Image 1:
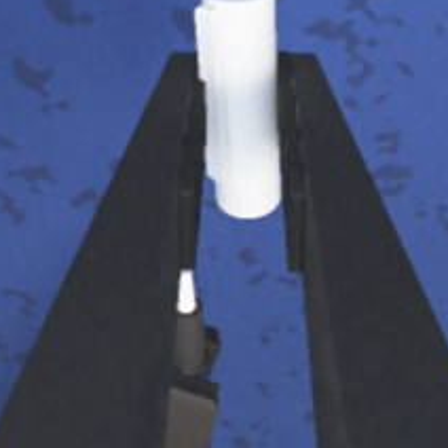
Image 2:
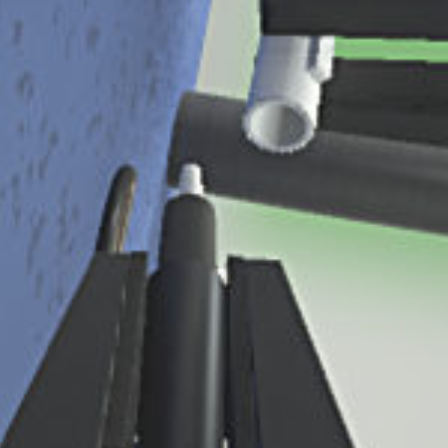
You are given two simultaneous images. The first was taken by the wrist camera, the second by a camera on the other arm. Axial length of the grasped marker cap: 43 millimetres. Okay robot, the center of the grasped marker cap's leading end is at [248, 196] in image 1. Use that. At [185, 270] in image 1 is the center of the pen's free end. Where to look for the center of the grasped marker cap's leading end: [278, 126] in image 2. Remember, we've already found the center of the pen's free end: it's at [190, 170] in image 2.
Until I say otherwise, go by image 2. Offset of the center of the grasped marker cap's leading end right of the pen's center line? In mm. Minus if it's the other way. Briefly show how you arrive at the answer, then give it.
Leading end at [278, 126], pen at [190, 170]
Gap along the axis ≈ 27.4 mm
Pushed straight on, it lands at [284, 241]
Its miss has a component of 92.6 px right
Scale that way ≈ 7.05 px/mm
Offset = 92.6 / 7.05 = 13.1 mm
Answer: 13.1

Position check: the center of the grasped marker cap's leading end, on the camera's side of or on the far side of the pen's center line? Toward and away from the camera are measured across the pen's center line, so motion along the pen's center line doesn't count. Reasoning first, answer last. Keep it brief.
Image 2: leading end at [278, 126], pen at [190, 170]
Image 1: leading end at [248, 196], pen at [185, 270]
Let g be the gap along the axis, d the offset away from image 2's camera, and s the offset to the right in image 2
s ≈ 13.1 mm
In image 2 it looks 7.9 mm out along the axis: 0.65 g - 0.76 d + 0.05 s = 7.9
In image 1 it looks 11.6 mm across the axis (right is positive): 0.99 d - 0.14 s = 11.6
Solving: g = 27.0 mm, d = 13.6 mm
Answer: far side

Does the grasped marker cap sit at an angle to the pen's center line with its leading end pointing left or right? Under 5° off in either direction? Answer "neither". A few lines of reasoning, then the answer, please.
Leading end at [278, 126]
20 mm back along its center line: [290, 53]
If it were straight, that would be at [274, 56]
The difference has a component of 15.8 px right
At about 5.72 px/mm, that's 15.8 / 5.72 = 2.8 mm
Its back end leans asin(2.8 / 20) = 8° that way, so its leading end points left
Answer: left
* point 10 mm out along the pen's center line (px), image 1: [184, 229]
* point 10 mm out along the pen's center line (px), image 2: [192, 126]
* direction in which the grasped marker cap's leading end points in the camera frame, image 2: [-0.20, 0.66, -0.72]
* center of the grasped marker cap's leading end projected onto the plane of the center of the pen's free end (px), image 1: [246, 320]

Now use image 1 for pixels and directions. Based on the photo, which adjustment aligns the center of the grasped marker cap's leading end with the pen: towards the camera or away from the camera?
away
